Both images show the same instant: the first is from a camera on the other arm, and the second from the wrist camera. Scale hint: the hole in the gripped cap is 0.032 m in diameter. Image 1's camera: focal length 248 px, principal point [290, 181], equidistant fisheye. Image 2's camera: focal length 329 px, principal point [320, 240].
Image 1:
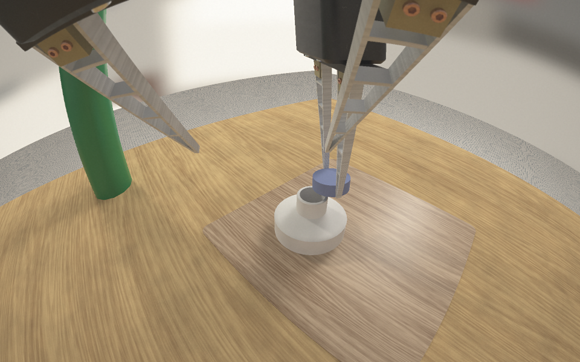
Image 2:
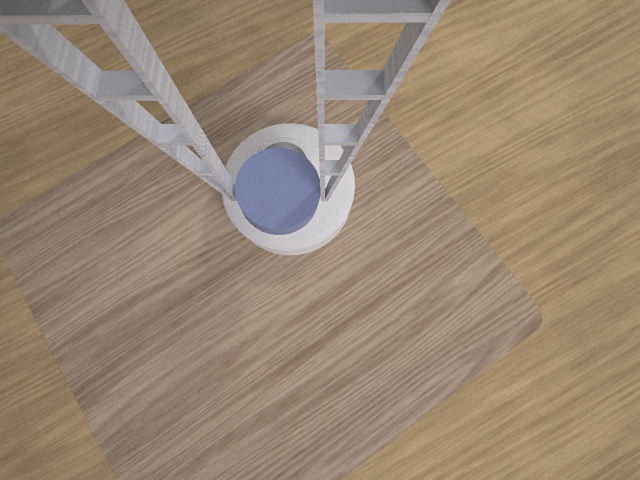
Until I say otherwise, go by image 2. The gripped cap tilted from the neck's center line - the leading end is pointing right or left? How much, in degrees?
6° left
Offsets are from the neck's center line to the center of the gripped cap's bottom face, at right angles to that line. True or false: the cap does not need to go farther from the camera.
False
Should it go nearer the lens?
No
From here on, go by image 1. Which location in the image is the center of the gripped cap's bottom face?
[330, 187]
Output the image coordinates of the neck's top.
[312, 194]
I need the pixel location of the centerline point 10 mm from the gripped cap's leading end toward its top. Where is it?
[331, 178]
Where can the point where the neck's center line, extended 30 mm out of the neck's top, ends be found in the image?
[314, 168]
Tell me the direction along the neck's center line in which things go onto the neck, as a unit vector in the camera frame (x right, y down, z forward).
[-0.01, 0.83, 0.56]
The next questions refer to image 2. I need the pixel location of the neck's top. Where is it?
[282, 165]
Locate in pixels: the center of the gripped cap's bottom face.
[279, 196]
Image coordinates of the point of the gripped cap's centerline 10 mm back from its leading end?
[278, 189]
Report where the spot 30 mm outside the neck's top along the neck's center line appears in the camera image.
[273, 135]
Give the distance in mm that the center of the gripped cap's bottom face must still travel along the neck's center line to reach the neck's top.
7 mm
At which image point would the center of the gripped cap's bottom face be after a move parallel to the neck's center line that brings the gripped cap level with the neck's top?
[281, 201]
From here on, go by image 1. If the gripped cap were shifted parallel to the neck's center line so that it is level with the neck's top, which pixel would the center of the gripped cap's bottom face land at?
[330, 193]
